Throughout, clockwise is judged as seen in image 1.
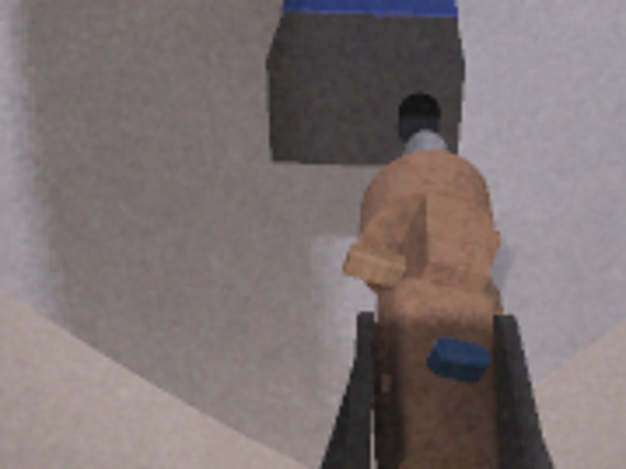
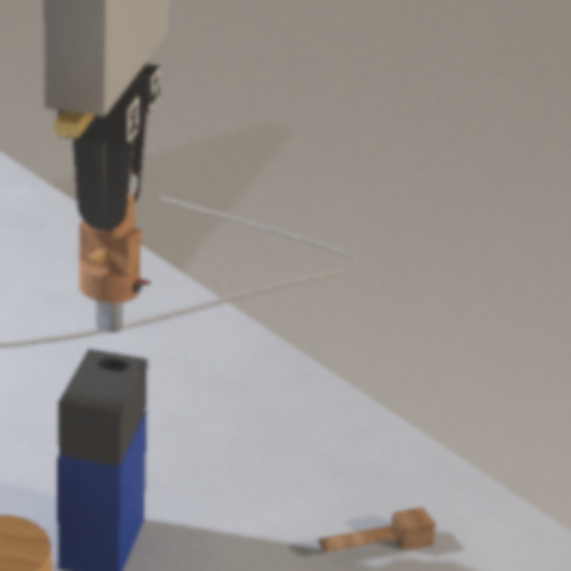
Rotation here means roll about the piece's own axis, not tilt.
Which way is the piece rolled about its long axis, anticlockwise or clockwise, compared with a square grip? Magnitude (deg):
17° clockwise

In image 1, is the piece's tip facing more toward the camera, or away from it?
away

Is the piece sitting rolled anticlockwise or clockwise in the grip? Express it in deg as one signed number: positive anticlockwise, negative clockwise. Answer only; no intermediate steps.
-17
